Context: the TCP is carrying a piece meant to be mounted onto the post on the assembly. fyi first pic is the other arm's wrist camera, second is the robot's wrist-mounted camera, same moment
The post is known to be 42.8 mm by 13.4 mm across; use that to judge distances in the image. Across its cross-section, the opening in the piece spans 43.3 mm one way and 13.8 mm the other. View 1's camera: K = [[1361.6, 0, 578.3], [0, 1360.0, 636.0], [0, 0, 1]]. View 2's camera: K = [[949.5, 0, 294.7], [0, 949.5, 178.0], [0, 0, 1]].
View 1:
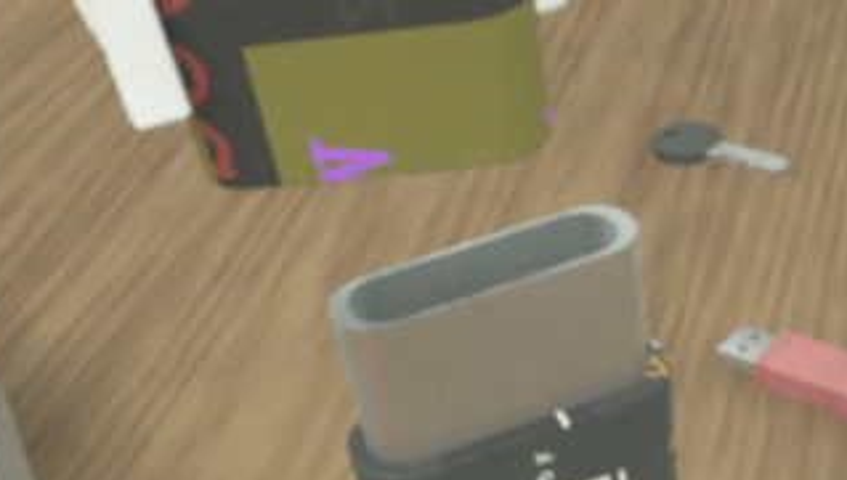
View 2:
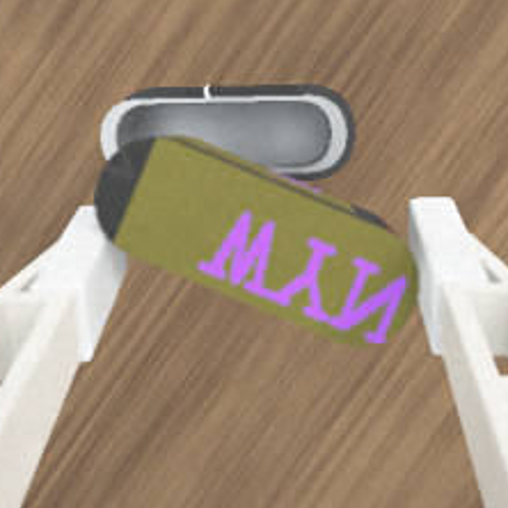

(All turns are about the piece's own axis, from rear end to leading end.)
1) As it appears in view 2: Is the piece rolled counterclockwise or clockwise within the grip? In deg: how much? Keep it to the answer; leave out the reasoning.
24 degrees clockwise
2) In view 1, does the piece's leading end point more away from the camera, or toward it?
Away
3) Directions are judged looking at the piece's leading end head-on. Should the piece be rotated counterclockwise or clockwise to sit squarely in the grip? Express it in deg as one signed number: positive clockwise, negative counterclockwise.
+24
